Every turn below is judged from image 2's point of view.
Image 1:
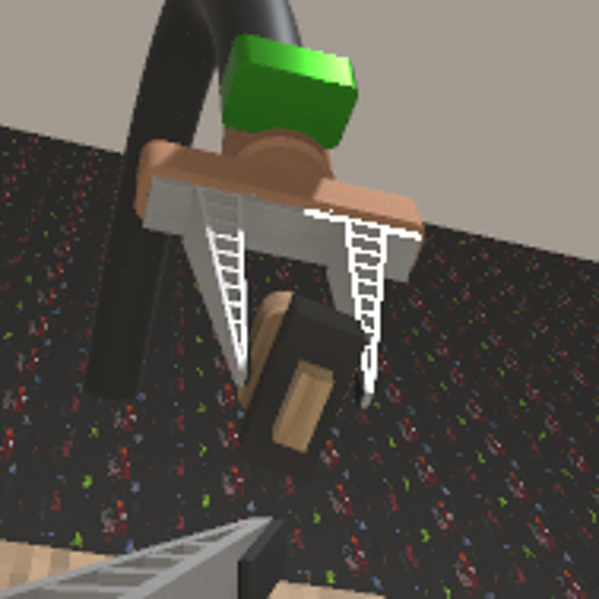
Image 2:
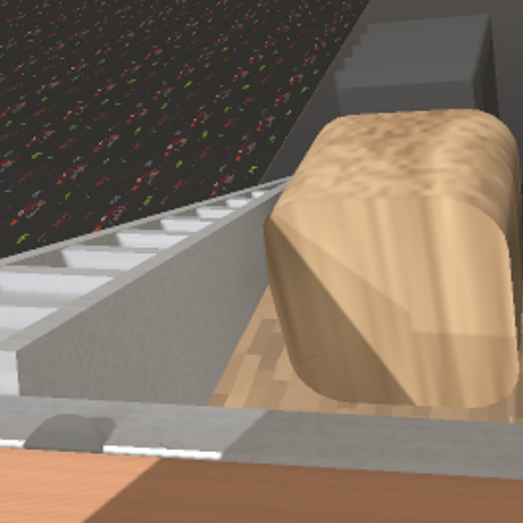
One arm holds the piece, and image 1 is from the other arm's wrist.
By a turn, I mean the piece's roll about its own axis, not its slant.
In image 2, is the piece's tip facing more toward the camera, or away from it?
Away

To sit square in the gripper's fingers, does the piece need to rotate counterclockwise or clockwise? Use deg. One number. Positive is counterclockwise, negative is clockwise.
-8
